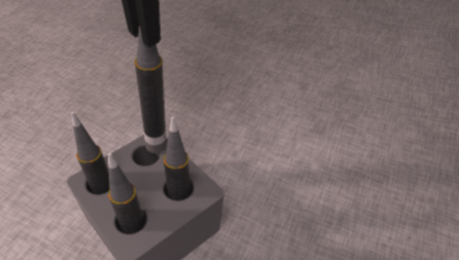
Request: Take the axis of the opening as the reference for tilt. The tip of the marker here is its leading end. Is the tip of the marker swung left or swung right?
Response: It's swung left.
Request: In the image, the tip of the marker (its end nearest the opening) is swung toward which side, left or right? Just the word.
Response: left
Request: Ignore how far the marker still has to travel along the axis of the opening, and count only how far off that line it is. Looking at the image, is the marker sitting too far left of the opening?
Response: No
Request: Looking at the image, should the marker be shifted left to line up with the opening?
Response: Yes
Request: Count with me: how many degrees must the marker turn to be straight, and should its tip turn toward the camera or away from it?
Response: 4 degrees, toward the camera.
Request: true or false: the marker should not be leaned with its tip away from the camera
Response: true
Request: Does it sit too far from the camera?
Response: Yes.
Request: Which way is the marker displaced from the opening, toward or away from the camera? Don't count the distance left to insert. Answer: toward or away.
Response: away
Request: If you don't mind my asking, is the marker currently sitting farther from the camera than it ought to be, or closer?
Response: farther
